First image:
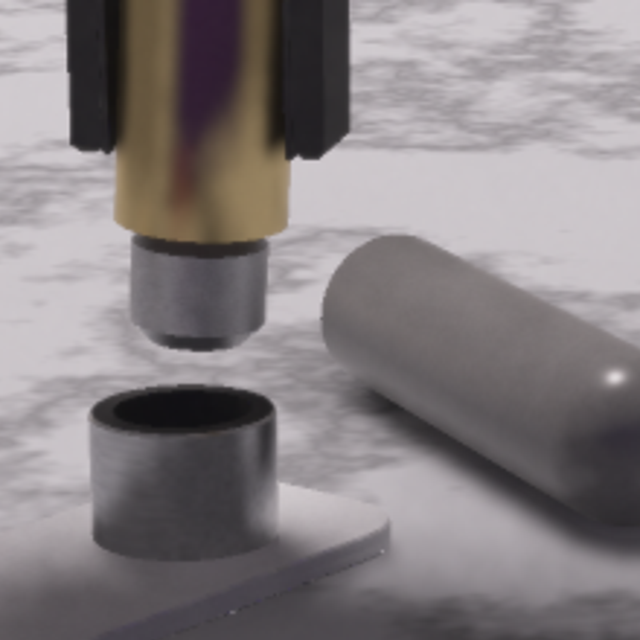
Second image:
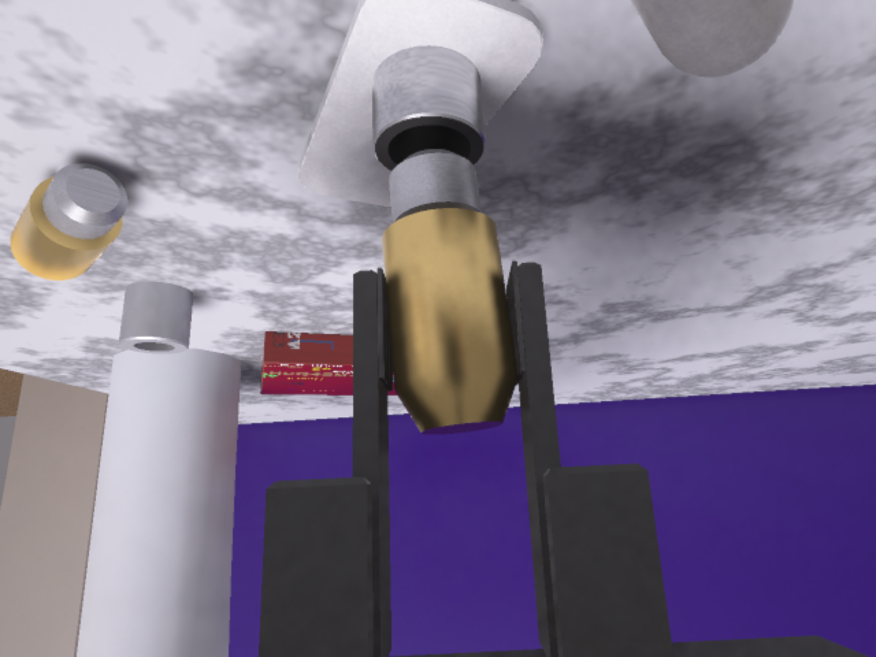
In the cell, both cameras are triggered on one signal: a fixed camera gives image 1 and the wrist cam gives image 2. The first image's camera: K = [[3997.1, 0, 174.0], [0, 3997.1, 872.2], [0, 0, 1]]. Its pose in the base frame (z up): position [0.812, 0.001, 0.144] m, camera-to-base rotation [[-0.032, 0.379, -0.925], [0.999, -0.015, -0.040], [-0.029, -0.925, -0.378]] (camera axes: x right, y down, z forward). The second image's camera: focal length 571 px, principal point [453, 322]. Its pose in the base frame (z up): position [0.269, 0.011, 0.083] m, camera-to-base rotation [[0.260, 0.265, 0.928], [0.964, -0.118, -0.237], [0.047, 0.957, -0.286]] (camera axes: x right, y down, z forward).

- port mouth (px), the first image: [182, 409]
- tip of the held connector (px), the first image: [196, 338]
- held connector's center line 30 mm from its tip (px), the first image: [206, 82]
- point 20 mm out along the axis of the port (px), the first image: [177, 239]
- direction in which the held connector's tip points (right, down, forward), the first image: [-0.04, 0.92, 0.39]
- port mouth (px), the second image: [429, 150]
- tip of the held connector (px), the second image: [431, 166]
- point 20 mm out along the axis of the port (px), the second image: [433, 244]
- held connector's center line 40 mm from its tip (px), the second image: [456, 380]
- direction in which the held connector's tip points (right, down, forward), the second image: [-0.11, -0.95, 0.29]
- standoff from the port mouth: 7 mm
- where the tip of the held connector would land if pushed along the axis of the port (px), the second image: [430, 133]
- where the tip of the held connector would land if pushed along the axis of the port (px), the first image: [197, 396]
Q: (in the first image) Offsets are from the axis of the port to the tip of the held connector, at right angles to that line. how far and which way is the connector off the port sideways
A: 2 mm right
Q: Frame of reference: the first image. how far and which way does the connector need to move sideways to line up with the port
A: 2 mm left
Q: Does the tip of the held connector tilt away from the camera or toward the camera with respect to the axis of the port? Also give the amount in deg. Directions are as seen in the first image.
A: away, 1.0 degrees
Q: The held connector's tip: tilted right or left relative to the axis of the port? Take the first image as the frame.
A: left
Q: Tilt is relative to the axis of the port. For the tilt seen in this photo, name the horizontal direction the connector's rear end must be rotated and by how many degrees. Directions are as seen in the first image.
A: Left, 3.7°
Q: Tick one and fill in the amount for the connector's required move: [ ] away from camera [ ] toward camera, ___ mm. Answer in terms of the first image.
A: Toward camera, 5 mm
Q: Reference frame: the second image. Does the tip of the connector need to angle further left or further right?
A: Further right
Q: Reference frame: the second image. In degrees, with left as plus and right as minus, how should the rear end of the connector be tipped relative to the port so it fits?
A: +3.8°
